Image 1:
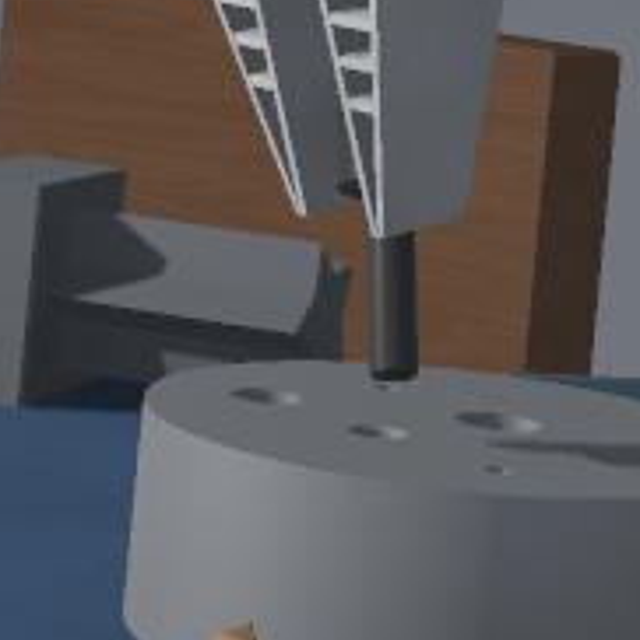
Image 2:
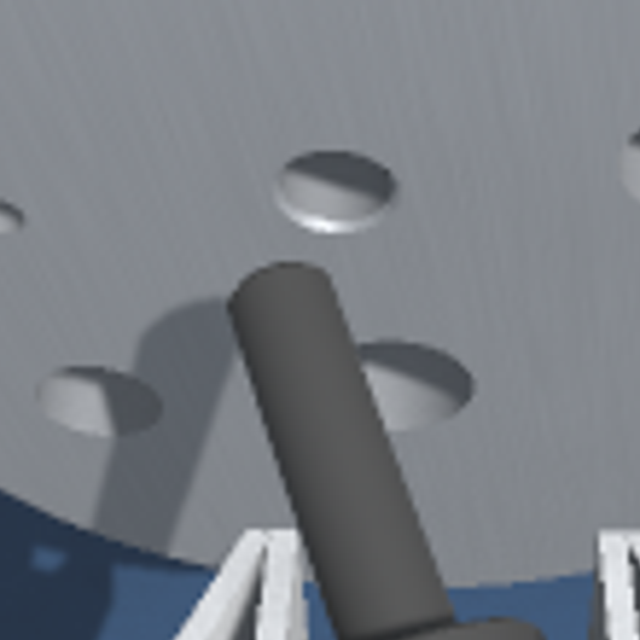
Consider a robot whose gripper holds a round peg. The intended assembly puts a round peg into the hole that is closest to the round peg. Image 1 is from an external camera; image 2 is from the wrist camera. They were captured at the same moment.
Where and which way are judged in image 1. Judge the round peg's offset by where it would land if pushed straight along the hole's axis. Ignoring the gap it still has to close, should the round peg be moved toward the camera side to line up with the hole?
No

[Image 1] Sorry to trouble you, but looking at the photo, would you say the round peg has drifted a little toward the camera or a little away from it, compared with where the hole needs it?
toward

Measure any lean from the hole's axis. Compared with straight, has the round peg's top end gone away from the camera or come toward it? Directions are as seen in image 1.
Away

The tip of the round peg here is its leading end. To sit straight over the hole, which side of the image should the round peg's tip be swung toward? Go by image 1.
Left

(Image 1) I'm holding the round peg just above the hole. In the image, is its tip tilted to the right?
Yes

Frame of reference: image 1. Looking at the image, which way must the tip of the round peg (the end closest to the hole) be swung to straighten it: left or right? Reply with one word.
left

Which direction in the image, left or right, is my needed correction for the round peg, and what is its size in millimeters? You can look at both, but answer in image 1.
Left, 1.9 mm
